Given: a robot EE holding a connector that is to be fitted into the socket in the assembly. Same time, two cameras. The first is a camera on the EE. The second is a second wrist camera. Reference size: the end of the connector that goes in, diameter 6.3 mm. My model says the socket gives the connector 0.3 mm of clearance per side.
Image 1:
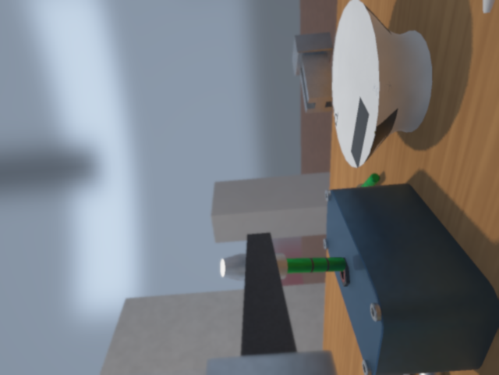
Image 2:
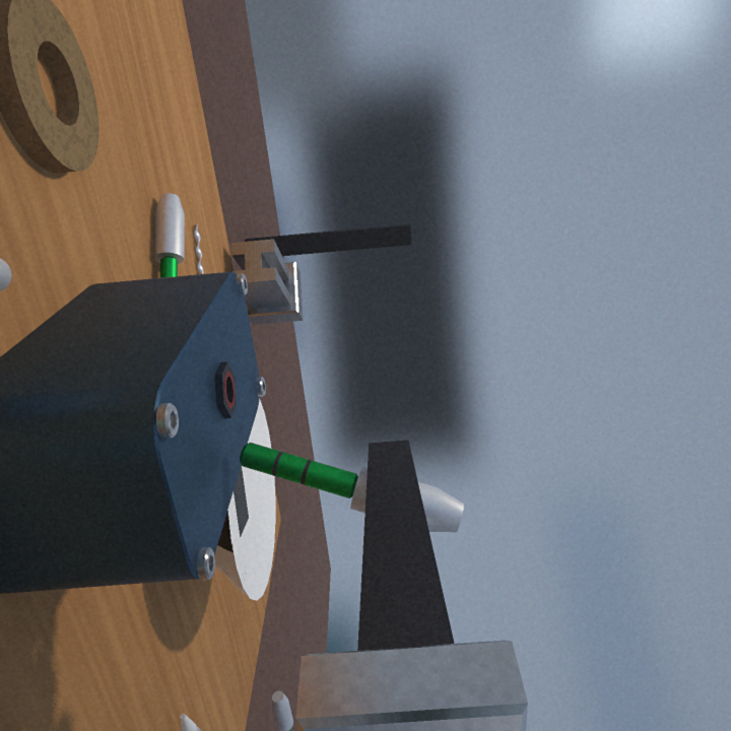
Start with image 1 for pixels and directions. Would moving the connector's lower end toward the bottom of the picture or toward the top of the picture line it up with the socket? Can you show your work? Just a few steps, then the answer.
Leading end at [343, 264], socket at [342, 272]
Gap along the axis ≈ 2.4 mm
Pushed straight in, it lands at [348, 263]
Its miss has a component of 8.1 px toward the top of the picture
Scale that way ≈ 2.19 px/mm
Offset = 8.1 / 2.19 = 3.7 mm
Answer: Down
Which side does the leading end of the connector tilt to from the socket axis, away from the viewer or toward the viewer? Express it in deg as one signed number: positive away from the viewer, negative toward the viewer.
21
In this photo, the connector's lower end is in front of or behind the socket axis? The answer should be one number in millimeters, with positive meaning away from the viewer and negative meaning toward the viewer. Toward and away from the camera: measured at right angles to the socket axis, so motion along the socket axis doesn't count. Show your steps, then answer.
Image 1: leading end at [343, 264], socket at [342, 272]
Image 2: leading end at [243, 453], socket at [229, 389]
Let g be the gap along the axis, d the offset away from image 1's camera, and s the offset downward in image 1
s ≈ -3.7 mm
In image 1 it looks -1.0 mm out along the axis: 0.98 g + 0.21 d = -1.0
In image 2 it looks 16.2 mm across the axis (down is positive): -0.95 d - 0.3 s = 16.2
Solving: g = 2.4 mm, d = -15.9 mm
Answer: -15.9
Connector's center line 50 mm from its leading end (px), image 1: [237, 267]
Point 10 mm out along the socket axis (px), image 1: [321, 273]
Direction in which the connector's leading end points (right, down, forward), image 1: [0.95, 0.04, 0.31]
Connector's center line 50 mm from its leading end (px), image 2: [435, 510]
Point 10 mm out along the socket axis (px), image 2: [268, 386]
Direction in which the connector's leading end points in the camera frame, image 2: [-0.96, -0.26, 0.11]
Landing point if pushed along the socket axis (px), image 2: [233, 454]
